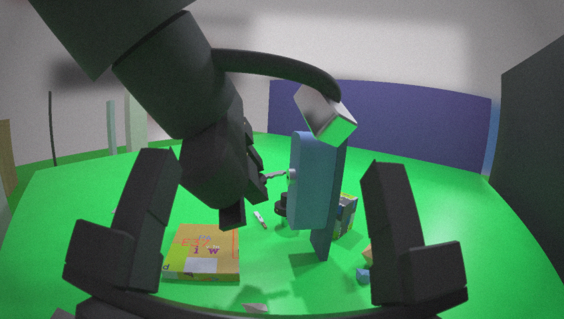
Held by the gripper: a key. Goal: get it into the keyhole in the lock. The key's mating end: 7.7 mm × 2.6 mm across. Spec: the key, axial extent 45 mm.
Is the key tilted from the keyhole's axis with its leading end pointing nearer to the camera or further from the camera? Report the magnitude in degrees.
Can't tell exactly from this view: somewhere between 6° further and 37° further. A closer look or another angle would help.

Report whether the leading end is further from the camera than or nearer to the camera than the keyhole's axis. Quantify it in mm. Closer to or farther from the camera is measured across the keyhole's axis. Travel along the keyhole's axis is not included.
Unclear from this view: probably between 8.0 mm nearer and 13.0 mm further. I'd look again from closer, or from another side.

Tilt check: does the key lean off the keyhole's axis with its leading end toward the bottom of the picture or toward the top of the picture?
Up

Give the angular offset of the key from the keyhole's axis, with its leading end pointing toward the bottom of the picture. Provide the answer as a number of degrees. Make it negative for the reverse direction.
-14

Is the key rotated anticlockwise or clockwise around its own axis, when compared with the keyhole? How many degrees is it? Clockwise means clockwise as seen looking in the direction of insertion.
Can't tell exactly from this view: probably between 29° clockwise and 30° anticlockwise. A closer look or another angle would help.

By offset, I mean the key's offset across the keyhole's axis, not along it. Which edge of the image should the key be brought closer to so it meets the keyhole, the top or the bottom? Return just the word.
bottom

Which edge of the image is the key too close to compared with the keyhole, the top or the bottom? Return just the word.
top

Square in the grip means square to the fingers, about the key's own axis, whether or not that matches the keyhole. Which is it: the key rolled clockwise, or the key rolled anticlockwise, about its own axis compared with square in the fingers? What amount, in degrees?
Unclear from this view: probably between 0° and 59° anticlockwise. A closer look or another angle would help.

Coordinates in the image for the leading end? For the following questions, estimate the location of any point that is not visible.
[285, 172]

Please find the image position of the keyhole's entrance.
[287, 177]

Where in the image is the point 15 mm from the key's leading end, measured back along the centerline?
[271, 175]

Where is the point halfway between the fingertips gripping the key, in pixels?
[258, 181]

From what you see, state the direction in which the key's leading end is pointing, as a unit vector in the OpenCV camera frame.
[0.91, -0.21, 0.36]

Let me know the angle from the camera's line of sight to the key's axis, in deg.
68

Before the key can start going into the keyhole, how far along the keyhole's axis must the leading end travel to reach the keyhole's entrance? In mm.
2.6 mm

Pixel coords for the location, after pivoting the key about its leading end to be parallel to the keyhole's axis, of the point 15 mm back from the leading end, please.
[270, 172]

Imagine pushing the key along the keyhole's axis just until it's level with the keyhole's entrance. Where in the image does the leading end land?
[288, 172]

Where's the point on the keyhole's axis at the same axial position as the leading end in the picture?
[285, 177]
